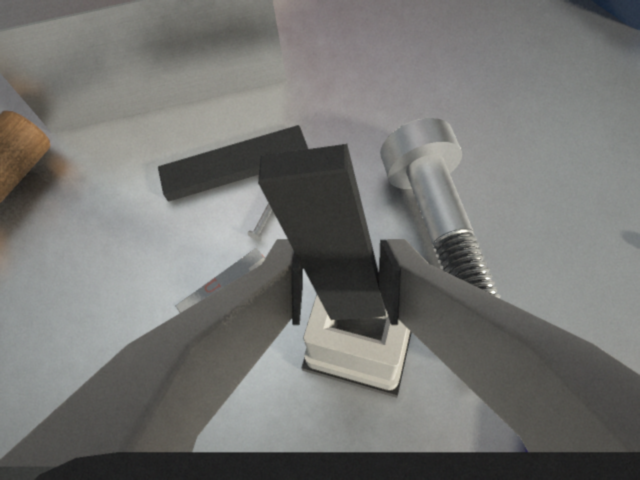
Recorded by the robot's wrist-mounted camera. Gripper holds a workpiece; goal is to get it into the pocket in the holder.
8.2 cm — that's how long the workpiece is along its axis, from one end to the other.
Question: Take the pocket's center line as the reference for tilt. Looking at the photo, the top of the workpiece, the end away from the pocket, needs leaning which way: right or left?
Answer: right
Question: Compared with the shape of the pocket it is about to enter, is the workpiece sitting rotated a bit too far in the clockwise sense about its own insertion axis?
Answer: No
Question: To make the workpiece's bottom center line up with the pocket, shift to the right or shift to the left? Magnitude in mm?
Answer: 0.0 mm
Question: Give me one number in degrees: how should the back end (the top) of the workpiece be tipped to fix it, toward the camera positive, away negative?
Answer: +4°
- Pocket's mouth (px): x=357, y=321
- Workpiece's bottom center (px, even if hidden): x=357, y=308
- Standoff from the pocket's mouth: 15.6 mm
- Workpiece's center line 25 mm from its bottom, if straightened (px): x=358, y=282
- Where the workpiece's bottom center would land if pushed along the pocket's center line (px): x=357, y=322
